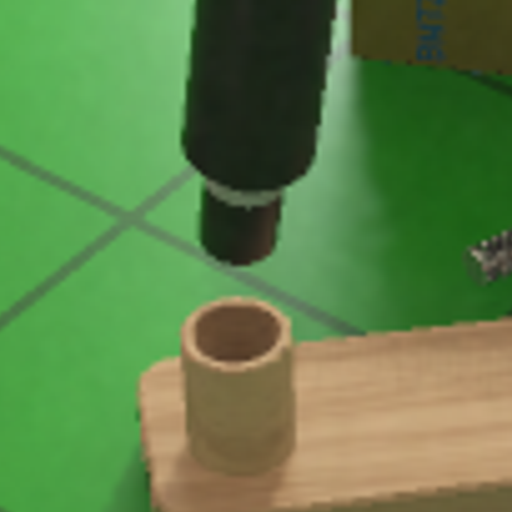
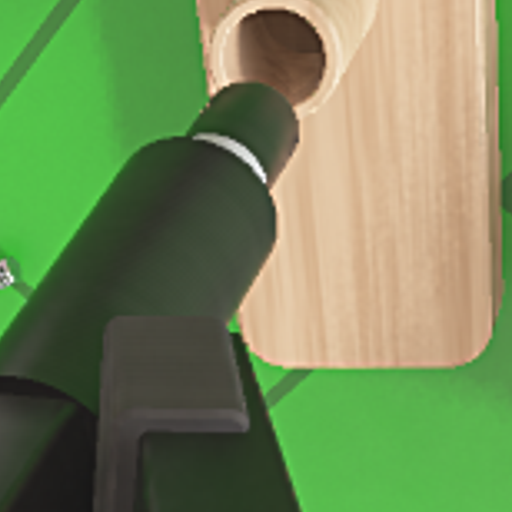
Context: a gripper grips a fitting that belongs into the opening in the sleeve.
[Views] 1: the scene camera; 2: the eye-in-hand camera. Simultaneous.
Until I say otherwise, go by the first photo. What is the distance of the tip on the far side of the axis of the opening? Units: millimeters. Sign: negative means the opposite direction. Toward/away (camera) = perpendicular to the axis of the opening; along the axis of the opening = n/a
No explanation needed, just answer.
+2
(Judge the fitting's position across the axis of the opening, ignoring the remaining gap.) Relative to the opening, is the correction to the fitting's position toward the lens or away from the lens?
Toward the lens
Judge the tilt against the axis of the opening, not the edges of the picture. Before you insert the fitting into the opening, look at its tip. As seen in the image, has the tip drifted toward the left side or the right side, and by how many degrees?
The left side, 7 degrees
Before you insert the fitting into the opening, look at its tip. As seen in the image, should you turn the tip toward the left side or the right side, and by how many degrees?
The right side, 7 degrees
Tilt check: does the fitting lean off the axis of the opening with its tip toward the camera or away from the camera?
Away
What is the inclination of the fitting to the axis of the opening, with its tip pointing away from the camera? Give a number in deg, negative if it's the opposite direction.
+5
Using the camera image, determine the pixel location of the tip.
[237, 238]
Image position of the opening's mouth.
[235, 332]
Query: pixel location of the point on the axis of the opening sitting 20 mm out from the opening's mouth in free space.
[227, 208]
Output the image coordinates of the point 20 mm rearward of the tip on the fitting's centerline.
[251, 118]
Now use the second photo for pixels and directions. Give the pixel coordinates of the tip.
[253, 124]
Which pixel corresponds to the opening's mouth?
[272, 60]
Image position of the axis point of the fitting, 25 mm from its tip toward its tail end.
[158, 269]
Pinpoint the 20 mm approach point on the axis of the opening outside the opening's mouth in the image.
[220, 140]
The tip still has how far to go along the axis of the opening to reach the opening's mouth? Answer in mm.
14 mm
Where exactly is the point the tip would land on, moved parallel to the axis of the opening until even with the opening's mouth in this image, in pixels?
[287, 69]
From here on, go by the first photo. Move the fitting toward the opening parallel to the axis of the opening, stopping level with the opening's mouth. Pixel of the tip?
[242, 323]
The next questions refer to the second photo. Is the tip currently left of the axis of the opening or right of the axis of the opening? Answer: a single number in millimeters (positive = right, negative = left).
+2
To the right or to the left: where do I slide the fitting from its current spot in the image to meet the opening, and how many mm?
To the left, 2 mm
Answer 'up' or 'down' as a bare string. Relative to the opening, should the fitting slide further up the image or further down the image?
up
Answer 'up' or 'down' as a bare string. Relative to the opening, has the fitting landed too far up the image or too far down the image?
down
